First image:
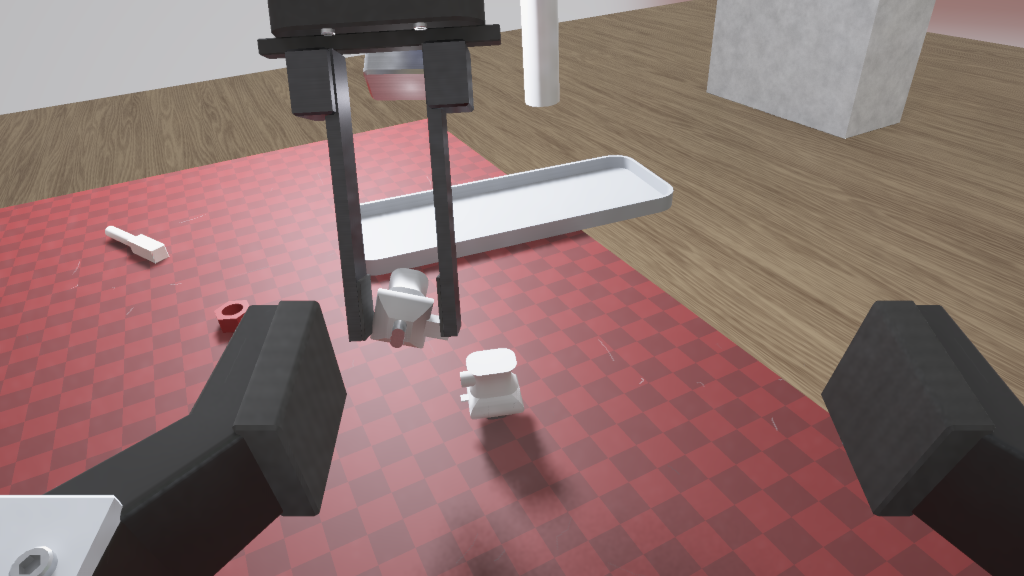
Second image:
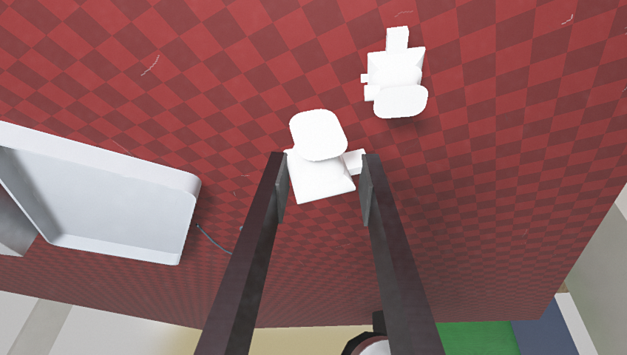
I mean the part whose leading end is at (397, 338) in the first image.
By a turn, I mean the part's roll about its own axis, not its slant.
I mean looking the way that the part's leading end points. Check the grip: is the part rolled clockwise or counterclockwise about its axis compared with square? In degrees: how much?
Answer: counterclockwise, 17°
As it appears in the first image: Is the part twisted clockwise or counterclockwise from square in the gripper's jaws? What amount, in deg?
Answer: clockwise, 17°
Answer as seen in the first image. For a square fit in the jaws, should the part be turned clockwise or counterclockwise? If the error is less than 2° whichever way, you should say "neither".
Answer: counterclockwise
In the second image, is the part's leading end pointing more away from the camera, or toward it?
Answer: away
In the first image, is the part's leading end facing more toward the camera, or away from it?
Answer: toward
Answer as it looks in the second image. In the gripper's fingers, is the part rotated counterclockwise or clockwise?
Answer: counterclockwise
